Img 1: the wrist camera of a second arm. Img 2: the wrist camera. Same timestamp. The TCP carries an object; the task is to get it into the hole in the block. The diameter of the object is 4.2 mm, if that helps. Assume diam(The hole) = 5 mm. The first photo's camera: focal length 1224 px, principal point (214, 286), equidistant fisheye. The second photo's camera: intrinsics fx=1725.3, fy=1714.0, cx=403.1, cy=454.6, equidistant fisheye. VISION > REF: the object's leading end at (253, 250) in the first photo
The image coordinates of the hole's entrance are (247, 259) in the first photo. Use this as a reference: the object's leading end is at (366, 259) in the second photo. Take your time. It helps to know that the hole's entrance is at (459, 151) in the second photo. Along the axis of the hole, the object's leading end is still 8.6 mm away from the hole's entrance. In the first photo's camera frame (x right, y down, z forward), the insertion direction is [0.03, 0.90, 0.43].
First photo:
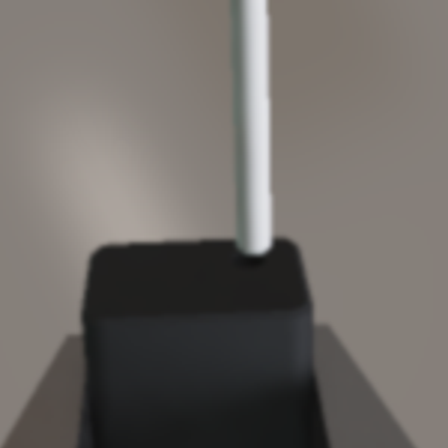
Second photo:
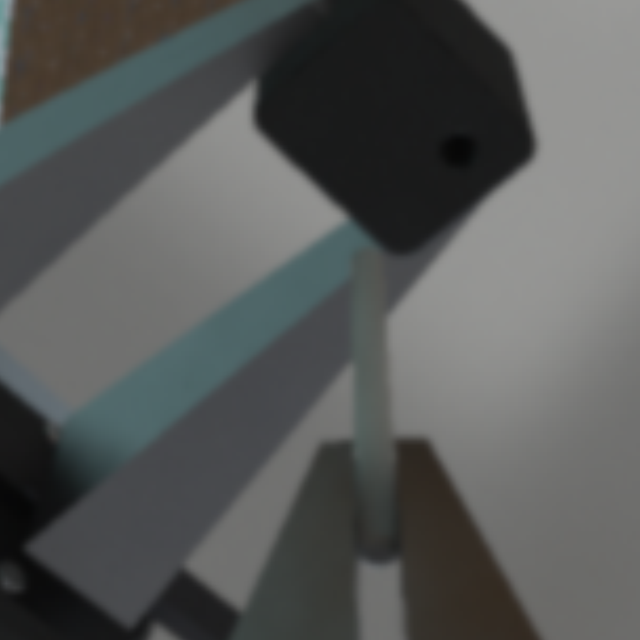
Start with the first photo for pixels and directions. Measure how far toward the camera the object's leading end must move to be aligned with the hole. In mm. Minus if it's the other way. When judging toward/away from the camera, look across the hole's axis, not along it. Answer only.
-16.4

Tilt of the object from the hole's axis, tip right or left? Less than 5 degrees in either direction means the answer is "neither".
neither
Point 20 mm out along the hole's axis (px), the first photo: (244, 122)
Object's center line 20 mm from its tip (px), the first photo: (250, 95)
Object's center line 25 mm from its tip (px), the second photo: (370, 360)
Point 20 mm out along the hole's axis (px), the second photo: (470, 220)
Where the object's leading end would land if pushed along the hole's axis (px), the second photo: (365, 228)
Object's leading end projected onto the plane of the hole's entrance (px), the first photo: (254, 311)

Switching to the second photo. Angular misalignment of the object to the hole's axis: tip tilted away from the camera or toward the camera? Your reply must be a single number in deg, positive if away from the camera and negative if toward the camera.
0.0

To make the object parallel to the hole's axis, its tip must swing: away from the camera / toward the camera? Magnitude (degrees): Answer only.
0.0 degrees

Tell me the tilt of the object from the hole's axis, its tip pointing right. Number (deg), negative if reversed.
0.0
